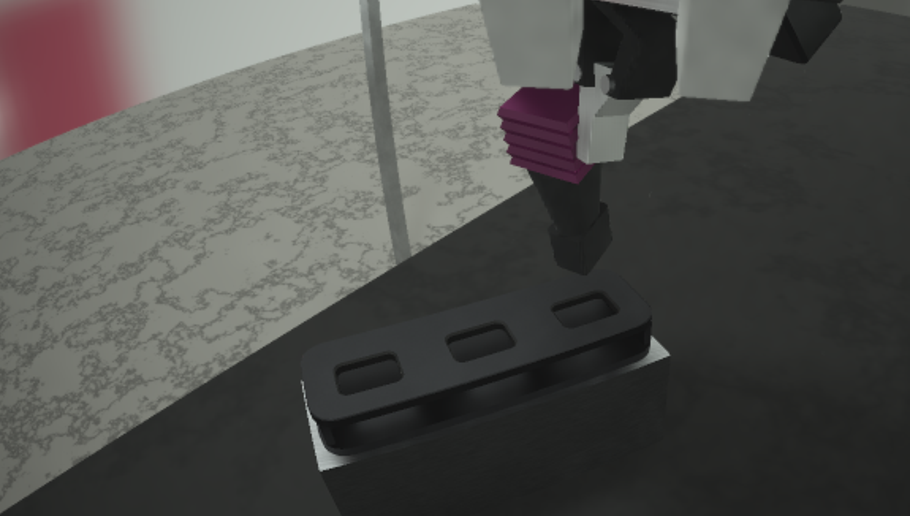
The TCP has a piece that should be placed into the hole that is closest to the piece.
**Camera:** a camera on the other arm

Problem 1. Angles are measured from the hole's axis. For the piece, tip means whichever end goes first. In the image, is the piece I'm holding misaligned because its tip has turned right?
Yes
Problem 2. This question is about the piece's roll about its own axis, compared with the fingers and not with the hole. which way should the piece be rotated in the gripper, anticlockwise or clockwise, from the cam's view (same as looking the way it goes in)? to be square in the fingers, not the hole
clockwise
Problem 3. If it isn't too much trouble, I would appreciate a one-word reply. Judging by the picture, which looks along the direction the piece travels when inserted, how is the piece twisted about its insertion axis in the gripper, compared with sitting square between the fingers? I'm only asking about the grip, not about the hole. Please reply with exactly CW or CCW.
CCW
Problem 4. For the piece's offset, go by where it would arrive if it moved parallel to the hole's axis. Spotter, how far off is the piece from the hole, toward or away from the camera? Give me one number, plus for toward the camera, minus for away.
-2.7 mm
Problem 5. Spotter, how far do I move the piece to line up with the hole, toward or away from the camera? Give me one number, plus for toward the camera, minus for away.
+2.7 mm
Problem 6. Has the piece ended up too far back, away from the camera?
Yes
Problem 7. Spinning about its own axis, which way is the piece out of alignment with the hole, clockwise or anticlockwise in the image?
It's out anticlockwise.
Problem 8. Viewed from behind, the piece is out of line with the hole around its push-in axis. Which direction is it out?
Counterclockwise
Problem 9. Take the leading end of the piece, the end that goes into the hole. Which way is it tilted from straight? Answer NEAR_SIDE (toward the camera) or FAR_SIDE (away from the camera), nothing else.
FAR_SIDE
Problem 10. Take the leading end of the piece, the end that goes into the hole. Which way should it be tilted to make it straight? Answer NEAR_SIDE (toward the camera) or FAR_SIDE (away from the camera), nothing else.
NEAR_SIDE
